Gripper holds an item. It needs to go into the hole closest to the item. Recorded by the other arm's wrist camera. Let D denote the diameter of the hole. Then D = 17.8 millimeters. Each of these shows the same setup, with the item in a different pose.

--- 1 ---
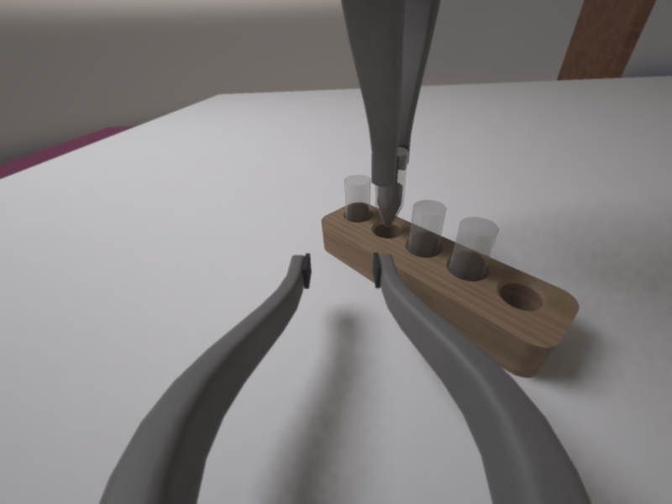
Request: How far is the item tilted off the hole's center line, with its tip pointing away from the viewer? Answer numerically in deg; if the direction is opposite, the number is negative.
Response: 0
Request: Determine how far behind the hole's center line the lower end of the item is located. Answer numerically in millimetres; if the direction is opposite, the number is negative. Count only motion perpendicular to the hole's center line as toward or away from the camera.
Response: 0.0
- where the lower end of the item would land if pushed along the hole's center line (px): (387, 229)

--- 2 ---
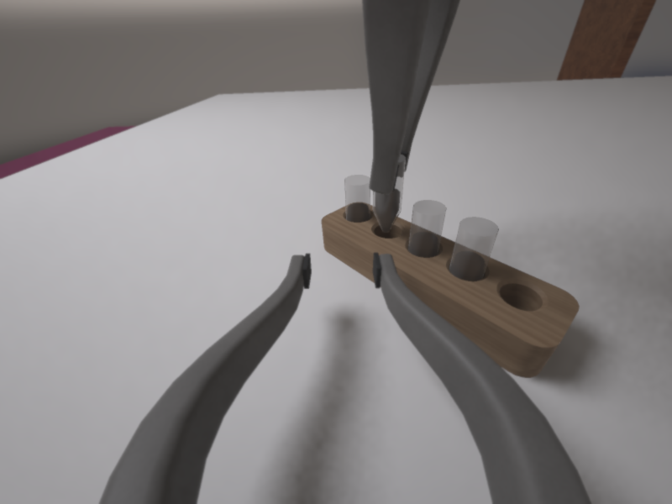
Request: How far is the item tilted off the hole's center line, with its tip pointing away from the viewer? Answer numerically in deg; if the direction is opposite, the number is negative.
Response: 0
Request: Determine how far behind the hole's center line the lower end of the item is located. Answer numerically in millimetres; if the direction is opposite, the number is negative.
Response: -2.5
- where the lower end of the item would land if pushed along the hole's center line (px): (385, 231)

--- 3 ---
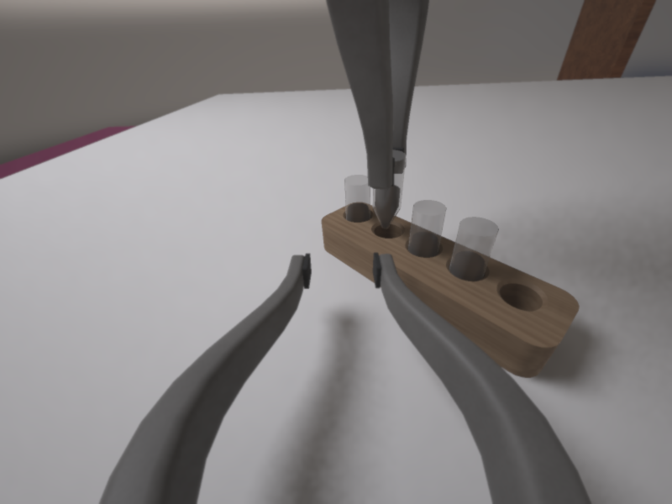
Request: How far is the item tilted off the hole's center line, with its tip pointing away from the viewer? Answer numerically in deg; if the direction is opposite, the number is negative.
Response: 2
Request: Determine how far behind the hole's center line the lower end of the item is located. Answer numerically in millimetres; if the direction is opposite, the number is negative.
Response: 0.5
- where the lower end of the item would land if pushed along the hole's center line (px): (385, 228)

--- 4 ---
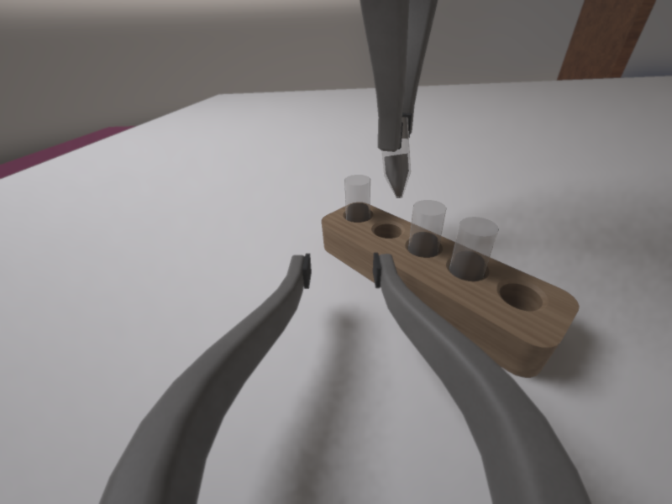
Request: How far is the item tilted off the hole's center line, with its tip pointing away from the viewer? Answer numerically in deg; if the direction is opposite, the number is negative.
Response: -17
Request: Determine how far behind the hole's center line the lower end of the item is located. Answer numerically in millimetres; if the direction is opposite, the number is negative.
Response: 15.6
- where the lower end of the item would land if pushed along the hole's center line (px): (397, 217)

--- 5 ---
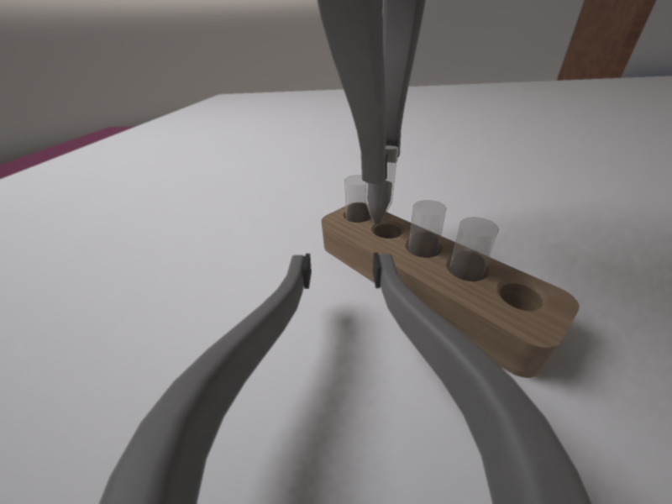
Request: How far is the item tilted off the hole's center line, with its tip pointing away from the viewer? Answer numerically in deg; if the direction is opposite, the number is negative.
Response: -11
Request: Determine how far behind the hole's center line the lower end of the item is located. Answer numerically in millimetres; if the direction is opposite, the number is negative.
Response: 1.1
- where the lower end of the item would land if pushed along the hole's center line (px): (376, 227)

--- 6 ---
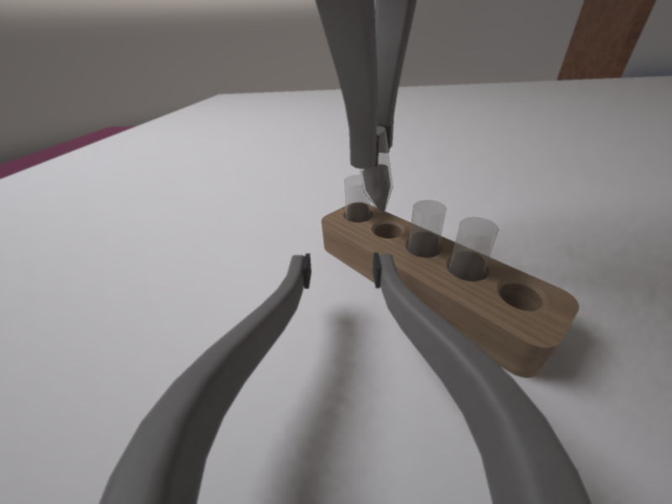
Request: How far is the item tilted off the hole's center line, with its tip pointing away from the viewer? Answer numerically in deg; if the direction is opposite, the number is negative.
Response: 2
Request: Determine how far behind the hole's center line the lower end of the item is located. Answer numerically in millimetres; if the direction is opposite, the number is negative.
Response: -3.2
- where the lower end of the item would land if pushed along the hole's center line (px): (381, 231)

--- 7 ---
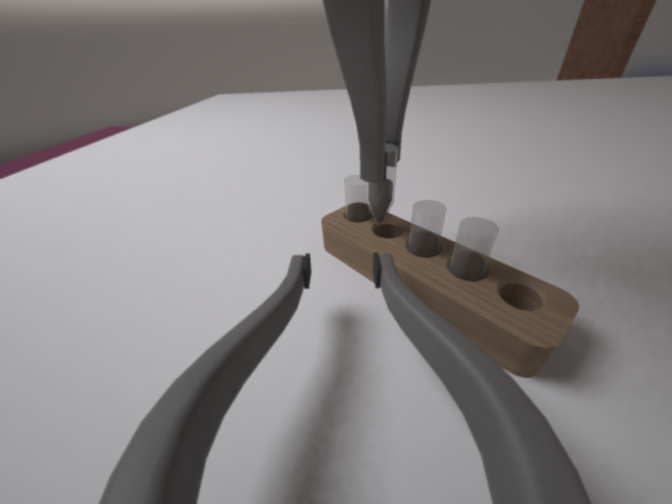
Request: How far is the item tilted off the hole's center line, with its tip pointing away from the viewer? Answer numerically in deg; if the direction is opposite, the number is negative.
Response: 0
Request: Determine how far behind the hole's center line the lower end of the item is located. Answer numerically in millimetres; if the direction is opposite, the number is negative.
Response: 1.9
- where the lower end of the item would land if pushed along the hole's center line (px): (379, 227)

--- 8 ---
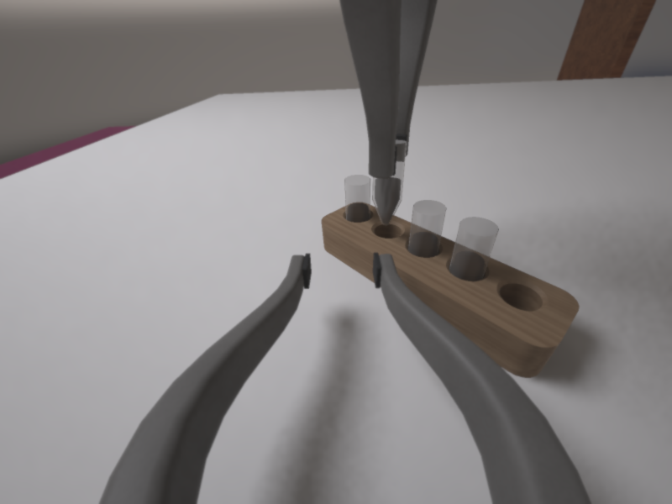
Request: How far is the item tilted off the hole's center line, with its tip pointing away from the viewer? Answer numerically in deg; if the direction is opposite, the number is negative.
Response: -9
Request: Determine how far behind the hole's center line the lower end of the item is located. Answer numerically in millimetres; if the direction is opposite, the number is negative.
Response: -7.7
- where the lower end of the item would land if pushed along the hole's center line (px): (385, 235)
